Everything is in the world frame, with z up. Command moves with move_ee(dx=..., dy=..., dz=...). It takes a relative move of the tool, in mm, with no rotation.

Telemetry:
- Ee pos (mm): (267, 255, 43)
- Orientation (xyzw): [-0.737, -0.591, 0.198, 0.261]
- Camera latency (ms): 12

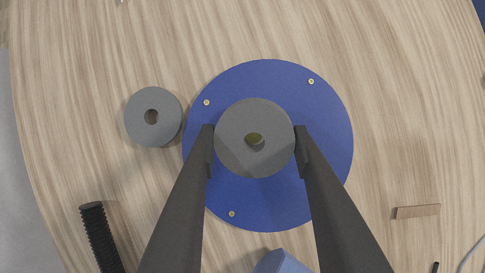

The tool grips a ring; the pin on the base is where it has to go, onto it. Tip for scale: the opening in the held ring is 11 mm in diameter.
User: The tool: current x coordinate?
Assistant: 267
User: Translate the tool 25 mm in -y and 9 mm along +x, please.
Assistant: move_ee(dx=9, dy=-25, dz=0)
